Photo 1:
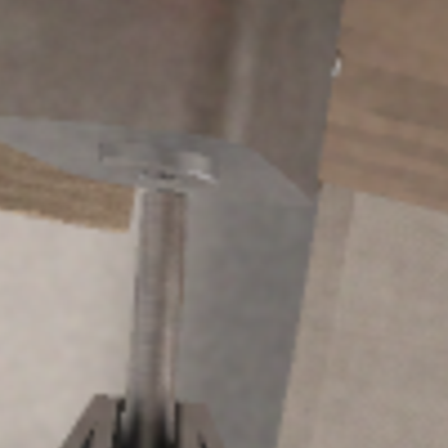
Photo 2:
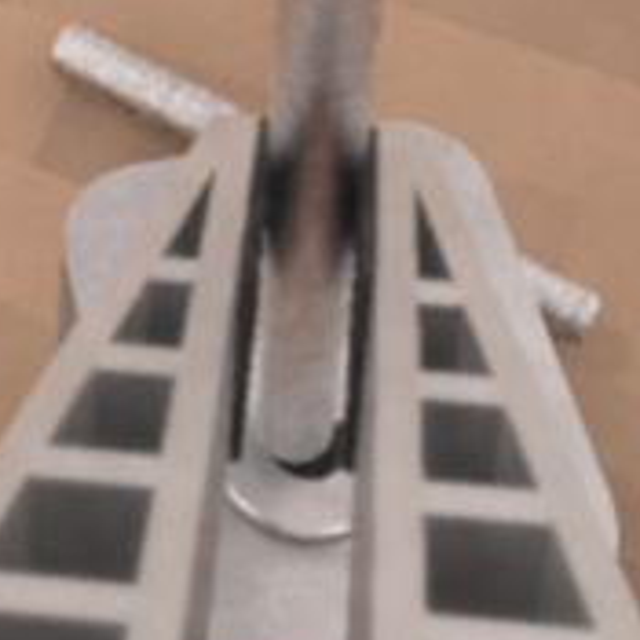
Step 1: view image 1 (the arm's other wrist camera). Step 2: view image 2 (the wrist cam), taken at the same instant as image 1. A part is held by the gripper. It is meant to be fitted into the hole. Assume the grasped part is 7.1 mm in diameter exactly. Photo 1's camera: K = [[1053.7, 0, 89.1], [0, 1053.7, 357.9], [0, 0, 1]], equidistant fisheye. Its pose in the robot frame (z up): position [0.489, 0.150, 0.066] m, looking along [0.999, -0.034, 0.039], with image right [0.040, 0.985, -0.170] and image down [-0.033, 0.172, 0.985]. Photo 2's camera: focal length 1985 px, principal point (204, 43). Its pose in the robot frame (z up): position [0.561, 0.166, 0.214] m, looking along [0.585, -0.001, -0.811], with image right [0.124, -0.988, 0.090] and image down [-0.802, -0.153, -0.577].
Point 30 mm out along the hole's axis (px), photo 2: (357, 284)
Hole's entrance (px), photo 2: (308, 440)
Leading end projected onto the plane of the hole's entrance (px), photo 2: (291, 437)
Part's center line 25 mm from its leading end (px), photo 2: (305, 295)
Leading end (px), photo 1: (166, 193)
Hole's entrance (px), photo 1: (158, 176)
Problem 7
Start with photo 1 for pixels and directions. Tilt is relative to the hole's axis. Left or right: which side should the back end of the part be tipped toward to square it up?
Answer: Left
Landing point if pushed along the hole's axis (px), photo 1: (169, 178)
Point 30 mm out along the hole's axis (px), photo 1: (122, 381)
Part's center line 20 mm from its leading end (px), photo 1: (155, 331)
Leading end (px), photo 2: (294, 427)
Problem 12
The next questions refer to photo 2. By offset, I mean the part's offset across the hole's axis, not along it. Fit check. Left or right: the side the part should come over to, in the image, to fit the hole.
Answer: Right
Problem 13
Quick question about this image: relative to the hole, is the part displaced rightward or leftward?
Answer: It's displaced leftward.
